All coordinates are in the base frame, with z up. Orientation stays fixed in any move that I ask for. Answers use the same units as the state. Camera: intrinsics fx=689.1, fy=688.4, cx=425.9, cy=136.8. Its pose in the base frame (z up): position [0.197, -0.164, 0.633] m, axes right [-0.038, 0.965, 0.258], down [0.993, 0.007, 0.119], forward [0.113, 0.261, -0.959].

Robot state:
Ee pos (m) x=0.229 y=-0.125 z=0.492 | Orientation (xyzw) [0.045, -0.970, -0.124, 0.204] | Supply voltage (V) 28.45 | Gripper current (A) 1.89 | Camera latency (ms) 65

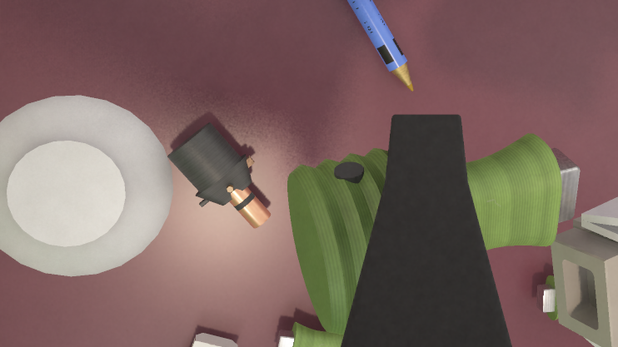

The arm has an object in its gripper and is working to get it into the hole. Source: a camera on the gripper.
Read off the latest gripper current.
1.89 A

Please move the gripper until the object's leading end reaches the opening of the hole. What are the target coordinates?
x=0.257 y=-0.117 z=0.488
